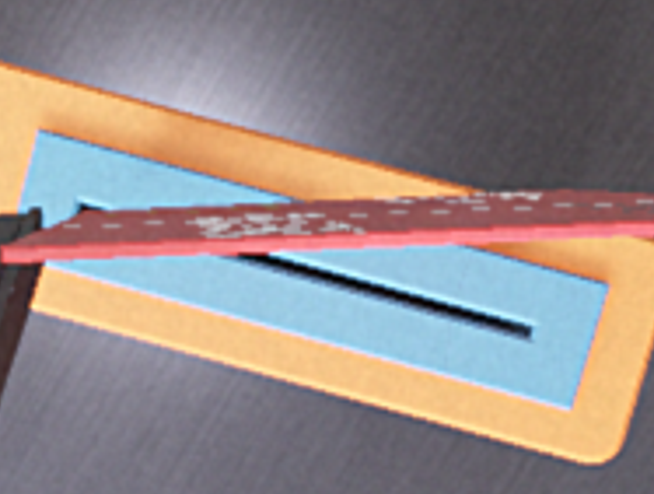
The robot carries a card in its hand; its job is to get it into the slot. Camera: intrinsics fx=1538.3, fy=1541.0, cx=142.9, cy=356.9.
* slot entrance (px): (303, 269)
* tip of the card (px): (324, 204)
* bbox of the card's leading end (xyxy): [97, 190, 552, 217]
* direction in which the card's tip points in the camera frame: [0.02, -0.12, 0.99]

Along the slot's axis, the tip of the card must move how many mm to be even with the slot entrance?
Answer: Hard to tell when looking along the axis: about 0 to 14 mm. A look from the side would settle it.
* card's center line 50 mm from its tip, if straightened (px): (345, 209)
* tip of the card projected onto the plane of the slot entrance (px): (323, 203)

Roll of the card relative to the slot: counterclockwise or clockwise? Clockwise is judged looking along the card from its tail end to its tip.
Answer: counterclockwise

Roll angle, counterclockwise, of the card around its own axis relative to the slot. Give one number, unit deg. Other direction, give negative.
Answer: 18

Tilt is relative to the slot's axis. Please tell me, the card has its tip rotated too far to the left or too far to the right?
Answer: Too far to the left.

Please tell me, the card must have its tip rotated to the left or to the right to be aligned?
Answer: To the right.

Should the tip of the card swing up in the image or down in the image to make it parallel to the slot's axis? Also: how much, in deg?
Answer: down, 1°

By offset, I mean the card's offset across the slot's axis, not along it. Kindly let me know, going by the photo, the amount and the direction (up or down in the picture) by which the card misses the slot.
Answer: Up, 7.5 mm

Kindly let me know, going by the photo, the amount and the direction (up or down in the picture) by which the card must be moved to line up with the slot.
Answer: Down, 7.5 mm
